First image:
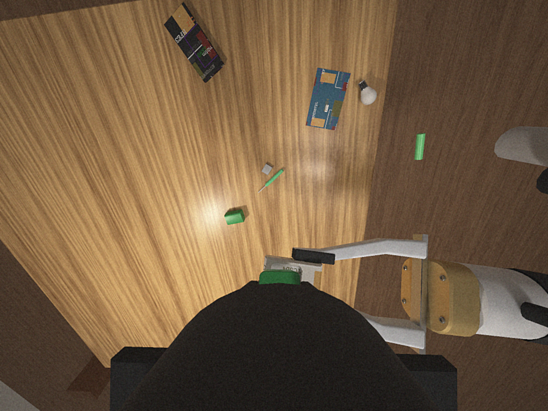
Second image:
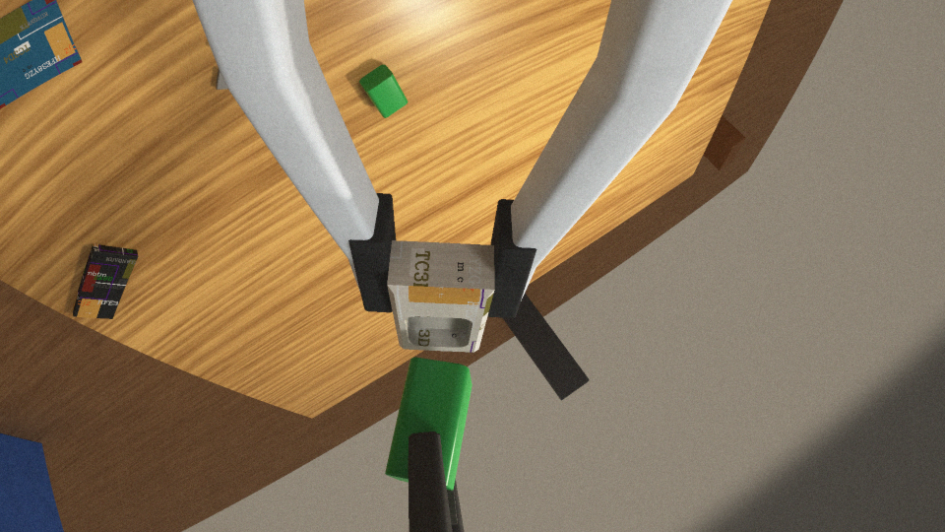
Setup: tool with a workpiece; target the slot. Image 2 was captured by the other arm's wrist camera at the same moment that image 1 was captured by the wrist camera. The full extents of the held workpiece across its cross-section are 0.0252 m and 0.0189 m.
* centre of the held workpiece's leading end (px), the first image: (278, 281)
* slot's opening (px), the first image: (285, 277)
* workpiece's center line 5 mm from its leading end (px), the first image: (278, 282)
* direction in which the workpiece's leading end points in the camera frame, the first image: [0.00, 0.29, 0.96]
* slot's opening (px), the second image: (438, 333)
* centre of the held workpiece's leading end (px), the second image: (442, 372)
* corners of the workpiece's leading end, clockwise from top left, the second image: (408, 355), (468, 364), (472, 386), (420, 378)
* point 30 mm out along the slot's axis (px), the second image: (434, 423)
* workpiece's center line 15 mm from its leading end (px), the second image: (434, 415)
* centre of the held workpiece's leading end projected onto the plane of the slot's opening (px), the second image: (444, 339)
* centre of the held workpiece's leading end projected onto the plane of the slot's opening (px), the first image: (278, 278)
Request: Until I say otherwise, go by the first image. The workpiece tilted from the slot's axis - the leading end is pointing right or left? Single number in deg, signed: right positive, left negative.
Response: -1
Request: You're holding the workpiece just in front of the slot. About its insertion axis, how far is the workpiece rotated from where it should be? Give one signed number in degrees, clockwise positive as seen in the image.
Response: -7°
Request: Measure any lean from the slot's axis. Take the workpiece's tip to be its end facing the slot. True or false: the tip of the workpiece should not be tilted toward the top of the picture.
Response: False
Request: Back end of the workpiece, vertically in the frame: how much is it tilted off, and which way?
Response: 9°, up
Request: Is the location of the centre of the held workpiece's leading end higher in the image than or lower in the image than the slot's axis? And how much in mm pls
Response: 1 mm lower
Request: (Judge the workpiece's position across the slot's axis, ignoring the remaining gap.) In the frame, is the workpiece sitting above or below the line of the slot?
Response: Below
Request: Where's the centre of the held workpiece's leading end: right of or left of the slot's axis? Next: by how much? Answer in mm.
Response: 6 mm left
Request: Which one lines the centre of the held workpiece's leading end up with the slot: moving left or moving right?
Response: right
